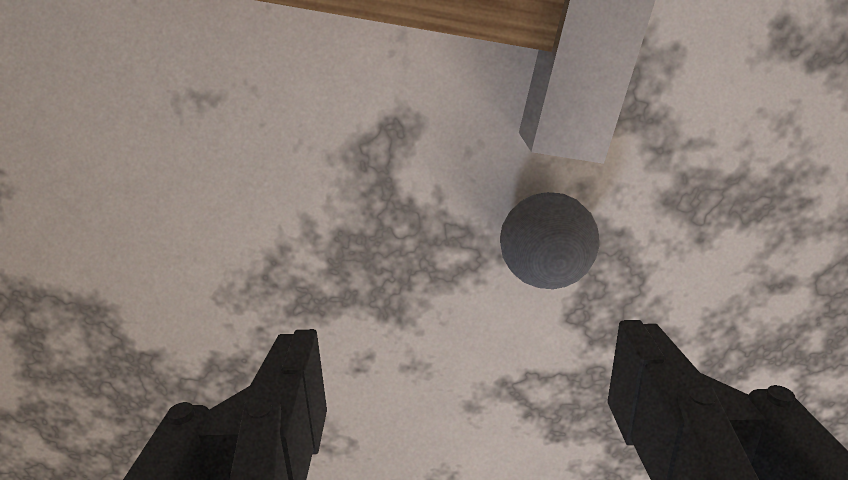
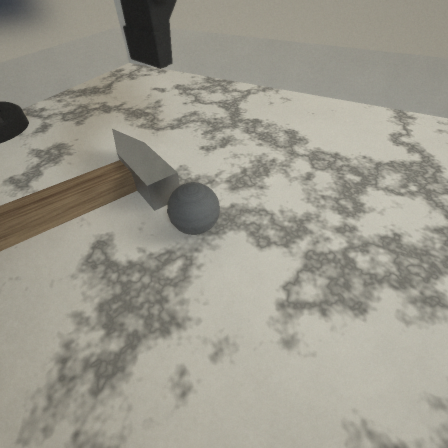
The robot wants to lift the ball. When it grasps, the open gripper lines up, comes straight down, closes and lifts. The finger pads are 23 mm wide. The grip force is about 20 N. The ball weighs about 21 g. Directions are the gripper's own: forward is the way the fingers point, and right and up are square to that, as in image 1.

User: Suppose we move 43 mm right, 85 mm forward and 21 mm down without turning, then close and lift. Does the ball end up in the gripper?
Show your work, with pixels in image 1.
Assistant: Open fingertips: [467, 273] and [646, 268]
Their height above the table: 35 mm
Way in: clear.
The fingers overlap it by 6 mm from their tips.
They meet a corner or a slope.
That's too steep for friction to hold.
Answer: No.

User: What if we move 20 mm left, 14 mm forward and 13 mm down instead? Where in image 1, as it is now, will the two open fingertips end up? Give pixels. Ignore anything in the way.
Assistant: [262, 379] and [519, 372]

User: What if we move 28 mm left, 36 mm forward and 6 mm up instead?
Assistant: [245, 280] and [483, 273]
